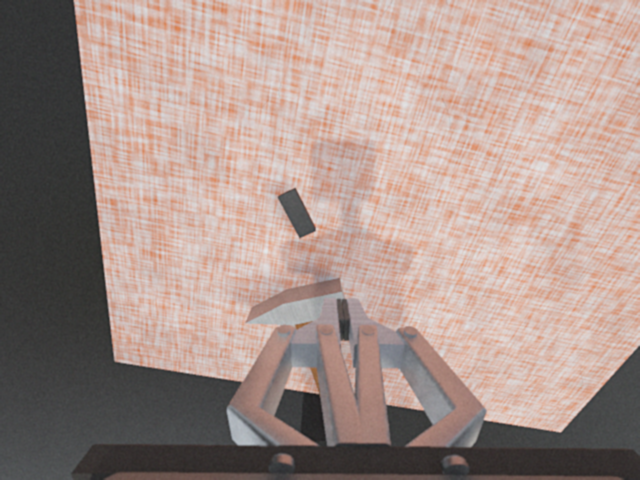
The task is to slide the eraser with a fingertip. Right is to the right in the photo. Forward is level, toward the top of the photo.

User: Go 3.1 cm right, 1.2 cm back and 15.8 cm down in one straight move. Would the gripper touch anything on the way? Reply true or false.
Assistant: false
